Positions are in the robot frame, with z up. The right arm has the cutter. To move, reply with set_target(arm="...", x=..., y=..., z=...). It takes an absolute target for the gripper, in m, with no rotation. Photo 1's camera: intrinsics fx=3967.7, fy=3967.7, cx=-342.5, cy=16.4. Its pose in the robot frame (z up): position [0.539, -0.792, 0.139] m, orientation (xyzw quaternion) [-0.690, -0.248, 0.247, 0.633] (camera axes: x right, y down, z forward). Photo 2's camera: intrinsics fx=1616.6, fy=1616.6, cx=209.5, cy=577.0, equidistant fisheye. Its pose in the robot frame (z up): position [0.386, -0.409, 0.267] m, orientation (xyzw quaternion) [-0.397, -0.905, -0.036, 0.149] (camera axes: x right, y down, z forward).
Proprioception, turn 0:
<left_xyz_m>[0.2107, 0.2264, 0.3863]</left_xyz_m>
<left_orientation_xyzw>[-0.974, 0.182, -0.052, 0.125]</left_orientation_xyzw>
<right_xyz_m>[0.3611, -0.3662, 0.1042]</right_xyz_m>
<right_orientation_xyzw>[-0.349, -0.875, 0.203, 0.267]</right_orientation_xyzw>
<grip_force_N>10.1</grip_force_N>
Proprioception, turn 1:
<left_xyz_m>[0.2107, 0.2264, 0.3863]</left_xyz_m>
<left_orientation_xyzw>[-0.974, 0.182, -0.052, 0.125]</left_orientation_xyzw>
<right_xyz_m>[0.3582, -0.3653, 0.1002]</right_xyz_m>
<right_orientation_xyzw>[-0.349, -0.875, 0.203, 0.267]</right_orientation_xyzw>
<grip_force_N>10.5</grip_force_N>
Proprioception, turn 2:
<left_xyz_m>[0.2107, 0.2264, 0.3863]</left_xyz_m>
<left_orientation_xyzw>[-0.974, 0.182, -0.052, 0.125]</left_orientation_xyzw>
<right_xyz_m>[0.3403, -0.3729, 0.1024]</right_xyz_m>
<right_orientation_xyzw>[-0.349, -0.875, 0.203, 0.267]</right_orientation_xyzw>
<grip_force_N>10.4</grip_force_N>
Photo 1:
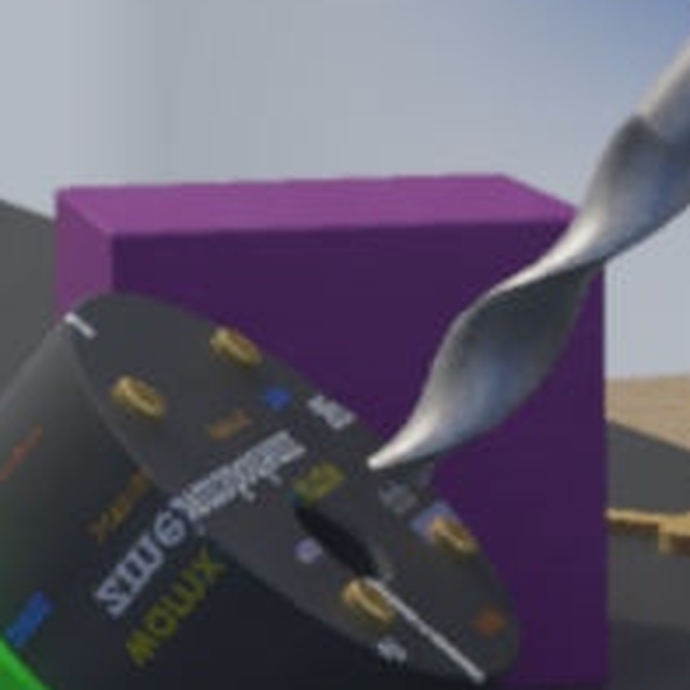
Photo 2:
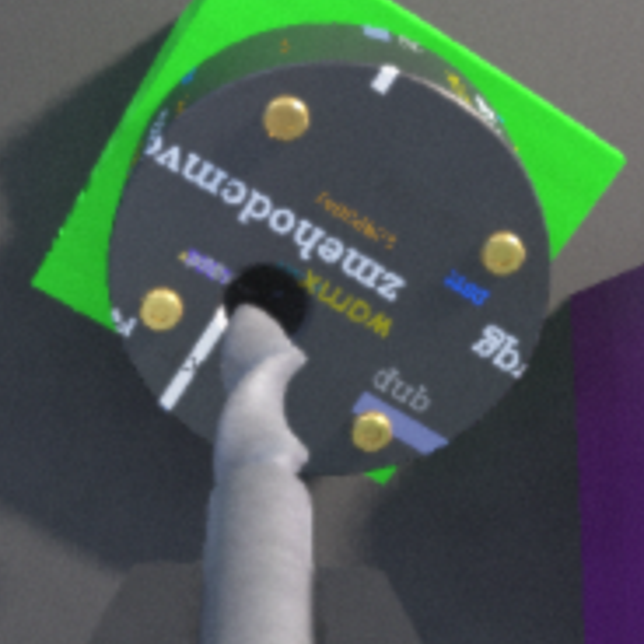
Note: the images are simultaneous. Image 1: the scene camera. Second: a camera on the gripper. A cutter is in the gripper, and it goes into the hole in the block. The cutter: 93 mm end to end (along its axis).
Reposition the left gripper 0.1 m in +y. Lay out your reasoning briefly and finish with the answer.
Now at [0.2107, 0.2264, 0.3863]
Move by [0.0000, 0.1000, 0.0000]
x: 0.2107 + 0.0000 = 0.2107
y: 0.2264 + 0.1000 = 0.3264
z: 0.3863 + 0.0000 = 0.3863
Final answer: set_target(arm="left", x=0.2107, y=0.3264, z=0.3863)
